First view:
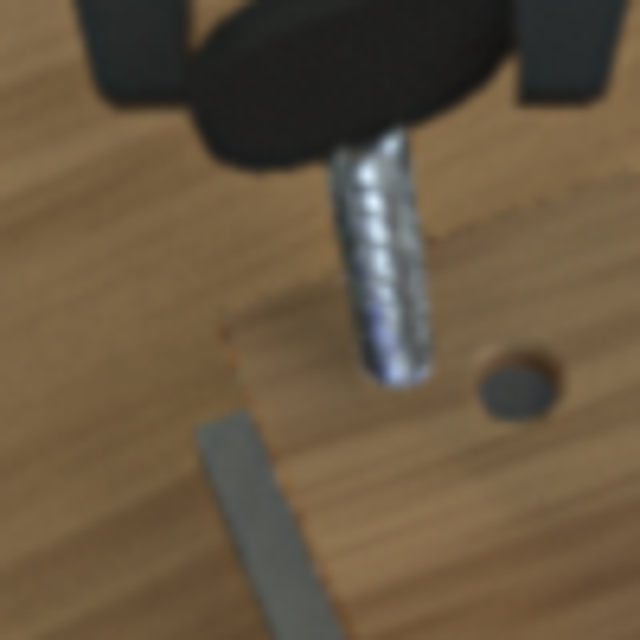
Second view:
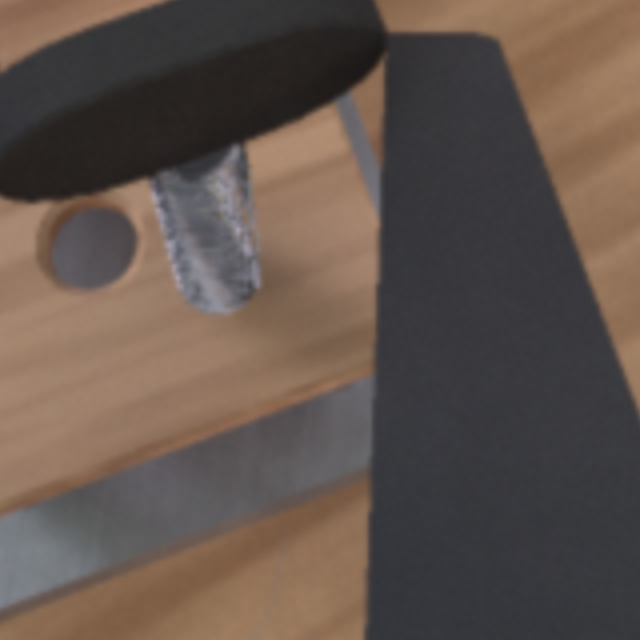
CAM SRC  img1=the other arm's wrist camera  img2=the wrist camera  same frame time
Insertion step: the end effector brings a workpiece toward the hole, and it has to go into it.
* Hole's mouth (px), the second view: (90, 241)
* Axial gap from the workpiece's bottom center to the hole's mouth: 0.3 mm
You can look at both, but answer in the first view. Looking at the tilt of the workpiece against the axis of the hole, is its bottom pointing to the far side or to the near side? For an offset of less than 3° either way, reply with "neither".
neither
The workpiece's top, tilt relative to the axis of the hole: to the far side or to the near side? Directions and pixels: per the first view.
Near side
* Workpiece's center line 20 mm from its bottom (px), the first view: (376, 223)
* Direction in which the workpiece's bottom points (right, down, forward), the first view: [0.03, 0.65, 0.76]
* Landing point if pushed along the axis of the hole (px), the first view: (396, 357)
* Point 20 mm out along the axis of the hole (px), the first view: (519, 243)
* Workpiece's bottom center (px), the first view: (396, 356)
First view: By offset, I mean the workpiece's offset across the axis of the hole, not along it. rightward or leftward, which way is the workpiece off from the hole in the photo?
leftward
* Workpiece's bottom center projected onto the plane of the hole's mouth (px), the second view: (219, 275)
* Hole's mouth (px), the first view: (516, 381)
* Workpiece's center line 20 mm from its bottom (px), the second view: (203, 194)
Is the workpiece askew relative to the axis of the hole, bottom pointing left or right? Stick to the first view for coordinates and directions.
Right
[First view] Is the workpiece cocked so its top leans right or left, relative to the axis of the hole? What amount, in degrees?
2° left
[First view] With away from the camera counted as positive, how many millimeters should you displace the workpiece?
-2.3 mm
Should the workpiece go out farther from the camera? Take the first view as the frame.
No
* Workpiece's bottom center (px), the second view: (219, 274)
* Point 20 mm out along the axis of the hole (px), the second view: (43, 166)
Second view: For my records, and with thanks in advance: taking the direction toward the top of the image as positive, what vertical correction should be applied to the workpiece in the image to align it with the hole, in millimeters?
+2.4 mm
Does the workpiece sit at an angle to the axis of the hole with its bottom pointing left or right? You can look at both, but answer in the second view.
Left
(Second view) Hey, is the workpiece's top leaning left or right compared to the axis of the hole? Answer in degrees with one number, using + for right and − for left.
2
